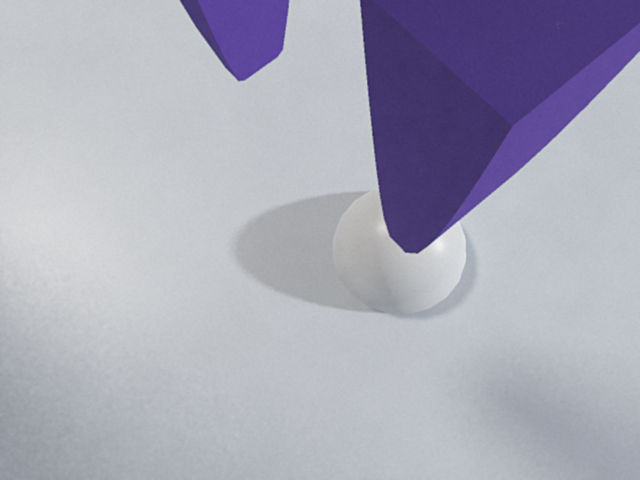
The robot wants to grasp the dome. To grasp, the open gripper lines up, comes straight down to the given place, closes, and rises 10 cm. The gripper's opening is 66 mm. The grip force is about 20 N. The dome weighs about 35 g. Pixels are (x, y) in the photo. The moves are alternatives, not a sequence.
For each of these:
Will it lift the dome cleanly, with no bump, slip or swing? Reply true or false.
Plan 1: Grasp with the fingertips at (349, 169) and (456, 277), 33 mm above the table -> false
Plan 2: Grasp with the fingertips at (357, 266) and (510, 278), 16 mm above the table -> false
